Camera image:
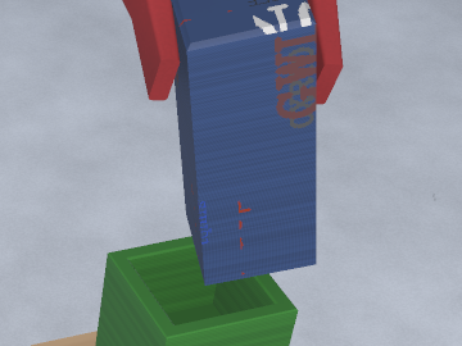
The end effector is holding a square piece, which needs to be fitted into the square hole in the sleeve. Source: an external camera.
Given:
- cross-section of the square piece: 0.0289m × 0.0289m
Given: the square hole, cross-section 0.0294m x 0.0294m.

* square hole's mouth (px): (201, 280)
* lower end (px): (249, 241)
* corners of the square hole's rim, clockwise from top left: (129, 258), (225, 238), (275, 302), (174, 323)
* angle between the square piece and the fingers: 77°
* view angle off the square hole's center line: 53°
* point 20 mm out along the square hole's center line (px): (212, 219)
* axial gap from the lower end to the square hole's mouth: 11.2 mm
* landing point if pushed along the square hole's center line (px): (242, 275)
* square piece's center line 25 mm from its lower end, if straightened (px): (266, 162)
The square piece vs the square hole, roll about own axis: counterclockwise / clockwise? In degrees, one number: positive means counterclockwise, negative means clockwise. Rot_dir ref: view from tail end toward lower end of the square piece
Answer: -15
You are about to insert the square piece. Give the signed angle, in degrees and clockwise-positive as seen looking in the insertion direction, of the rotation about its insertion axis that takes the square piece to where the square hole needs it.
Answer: -15°
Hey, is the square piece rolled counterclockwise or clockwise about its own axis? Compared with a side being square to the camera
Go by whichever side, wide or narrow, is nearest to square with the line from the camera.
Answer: counterclockwise
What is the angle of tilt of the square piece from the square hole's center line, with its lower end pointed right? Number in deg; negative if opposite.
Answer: 11
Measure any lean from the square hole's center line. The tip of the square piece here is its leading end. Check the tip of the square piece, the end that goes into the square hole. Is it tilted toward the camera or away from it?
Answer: Away from it
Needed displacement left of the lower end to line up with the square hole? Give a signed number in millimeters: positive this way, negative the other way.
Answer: 10.6
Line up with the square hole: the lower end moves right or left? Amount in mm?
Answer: 10.6 mm left
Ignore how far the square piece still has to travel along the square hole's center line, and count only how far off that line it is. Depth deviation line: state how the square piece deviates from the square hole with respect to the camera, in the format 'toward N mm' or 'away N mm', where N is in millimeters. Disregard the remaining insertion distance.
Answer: away 5.2 mm
